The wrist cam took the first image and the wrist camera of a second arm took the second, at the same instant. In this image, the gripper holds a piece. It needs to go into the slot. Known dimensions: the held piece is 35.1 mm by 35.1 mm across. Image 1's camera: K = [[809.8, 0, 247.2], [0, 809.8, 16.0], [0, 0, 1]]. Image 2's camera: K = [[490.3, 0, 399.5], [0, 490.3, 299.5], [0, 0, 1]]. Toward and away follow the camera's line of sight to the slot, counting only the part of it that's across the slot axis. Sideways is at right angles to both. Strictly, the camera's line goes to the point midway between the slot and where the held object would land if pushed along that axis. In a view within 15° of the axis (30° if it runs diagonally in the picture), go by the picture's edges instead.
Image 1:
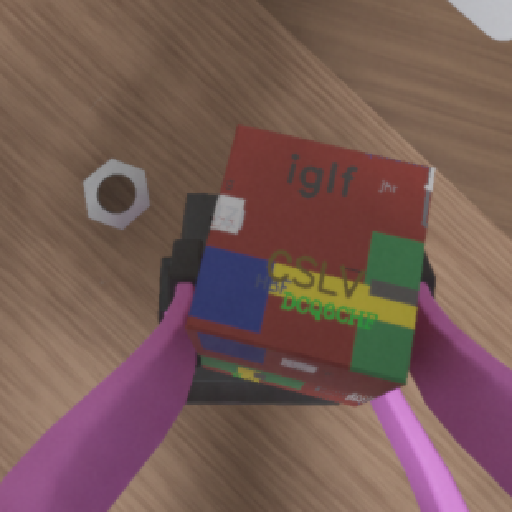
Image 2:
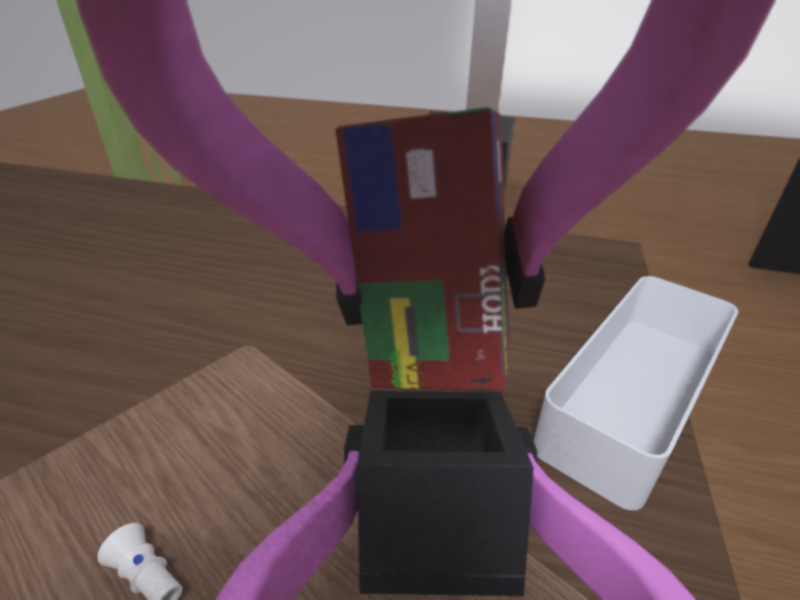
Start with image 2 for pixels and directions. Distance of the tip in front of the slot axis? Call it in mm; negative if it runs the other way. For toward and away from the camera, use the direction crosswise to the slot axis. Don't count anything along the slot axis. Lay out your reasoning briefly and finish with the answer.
Image 2: tip at (446,361), slot at (439,422)
Image 1: tip at (294,308), slot at (275,283)
Let g be the gap along the axis, d the offset away from image 2's camera, and s the offset to the right in image 2
s ≈ 1.6 mm
In image 2 it looks 17.4 mm out along the axis: 0.89 g + 0.46 d = 17.4
In image 1 it looks -2.7 mm out along the axis: 0.28 g + 0.87 d + 0.41 s = -2.7
Solving: g = 25.8 mm, d = -12.2 mm
Answer: 12.2

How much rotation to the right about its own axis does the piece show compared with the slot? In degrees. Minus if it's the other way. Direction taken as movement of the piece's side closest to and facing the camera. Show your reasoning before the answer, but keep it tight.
Across its tip, its midline runs from (390,360) to (505,361)
Matched to the slot, that would run from (388,366) to (504,355)
So it's rolled about 14° to the left
Answer: -14

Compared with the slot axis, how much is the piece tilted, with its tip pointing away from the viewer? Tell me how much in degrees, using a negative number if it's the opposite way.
5

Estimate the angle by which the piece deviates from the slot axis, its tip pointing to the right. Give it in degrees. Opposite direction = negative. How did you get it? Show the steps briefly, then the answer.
Tip at (446,361)
50 mm back along its center line: (431,187)
If it were straight, that would be at (451,185)
The difference has a component of 19.8 px to the left
At about 3.79 px/mm, that's 19.8 / 3.79 = 5.2 mm
Its rear end leans asin(5.2 / 50) = 6° that way, so its tip points to the right
Answer: 6

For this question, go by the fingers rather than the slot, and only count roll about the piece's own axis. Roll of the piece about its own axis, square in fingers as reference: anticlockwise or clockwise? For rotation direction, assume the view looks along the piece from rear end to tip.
Clockwise
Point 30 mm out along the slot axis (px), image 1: (292,250)
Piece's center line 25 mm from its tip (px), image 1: (300,289)
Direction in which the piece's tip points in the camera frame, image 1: [0.00, 0.48, 0.88]
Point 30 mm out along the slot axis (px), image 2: (441,335)
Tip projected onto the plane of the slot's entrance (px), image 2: (444,442)
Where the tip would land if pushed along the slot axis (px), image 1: (278,331)

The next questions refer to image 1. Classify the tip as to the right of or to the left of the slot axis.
Right
